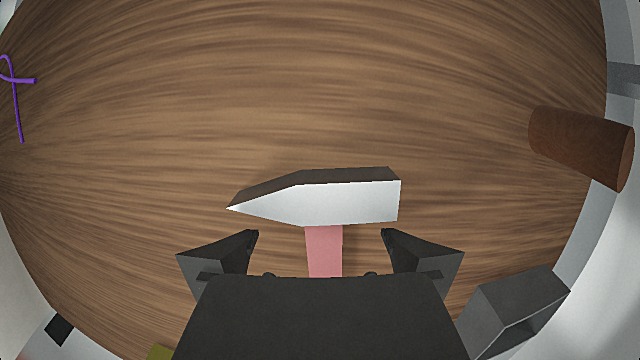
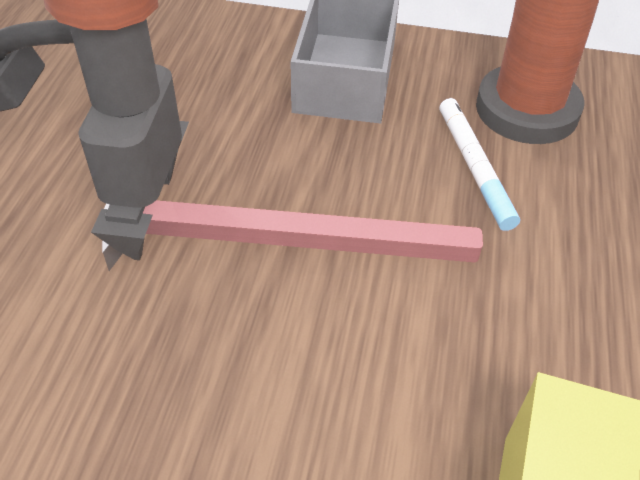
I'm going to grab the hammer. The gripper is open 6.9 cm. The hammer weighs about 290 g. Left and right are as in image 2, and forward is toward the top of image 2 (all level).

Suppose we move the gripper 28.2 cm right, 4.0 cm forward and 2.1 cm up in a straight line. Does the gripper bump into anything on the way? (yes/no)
no
